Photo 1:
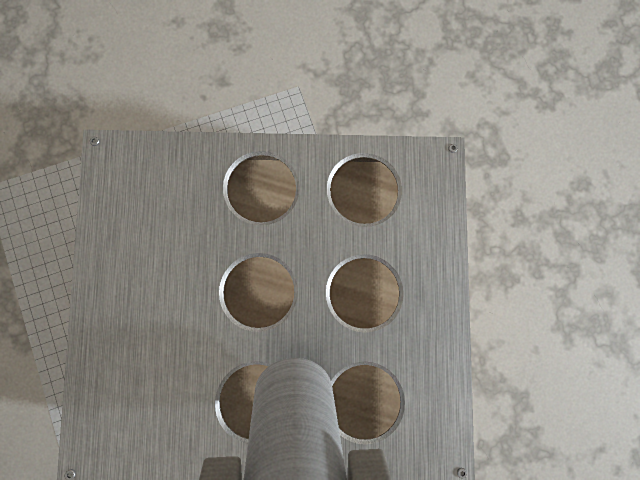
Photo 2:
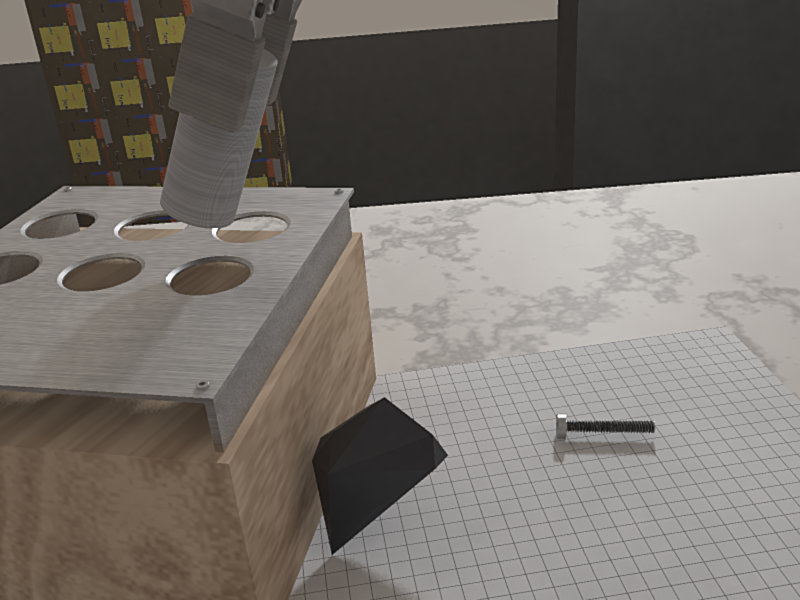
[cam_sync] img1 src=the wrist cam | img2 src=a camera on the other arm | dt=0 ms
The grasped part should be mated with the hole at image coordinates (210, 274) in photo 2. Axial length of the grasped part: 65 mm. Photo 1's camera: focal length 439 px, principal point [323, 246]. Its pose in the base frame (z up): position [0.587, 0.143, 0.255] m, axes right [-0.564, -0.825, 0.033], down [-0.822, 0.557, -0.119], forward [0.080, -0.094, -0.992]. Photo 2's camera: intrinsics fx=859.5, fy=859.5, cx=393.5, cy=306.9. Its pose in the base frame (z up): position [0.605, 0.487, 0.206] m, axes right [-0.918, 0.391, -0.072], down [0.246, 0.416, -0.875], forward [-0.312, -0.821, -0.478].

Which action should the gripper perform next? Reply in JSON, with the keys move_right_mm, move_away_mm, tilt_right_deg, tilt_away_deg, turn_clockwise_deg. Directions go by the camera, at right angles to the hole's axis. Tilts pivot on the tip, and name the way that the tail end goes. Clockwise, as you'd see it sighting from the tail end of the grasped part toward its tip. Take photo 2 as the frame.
{"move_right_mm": -0.2, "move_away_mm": -18.4, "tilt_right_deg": -22, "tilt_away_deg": 8, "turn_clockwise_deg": 0}
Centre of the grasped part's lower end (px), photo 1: [293, 392]
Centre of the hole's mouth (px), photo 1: [255, 402]
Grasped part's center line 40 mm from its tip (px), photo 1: [295, 475]
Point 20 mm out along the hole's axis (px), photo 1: [249, 414]
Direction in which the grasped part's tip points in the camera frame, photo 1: [-0.08, -0.28, 0.96]
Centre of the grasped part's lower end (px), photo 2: [197, 209]
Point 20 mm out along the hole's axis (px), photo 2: [200, 226]
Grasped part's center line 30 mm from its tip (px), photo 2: [215, 139]
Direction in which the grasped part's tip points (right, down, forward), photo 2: [-0.33, 0.81, 0.48]
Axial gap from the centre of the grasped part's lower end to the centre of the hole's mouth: 20.0 mm
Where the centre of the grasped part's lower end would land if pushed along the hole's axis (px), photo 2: [206, 255]
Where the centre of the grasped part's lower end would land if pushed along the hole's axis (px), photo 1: [295, 382]
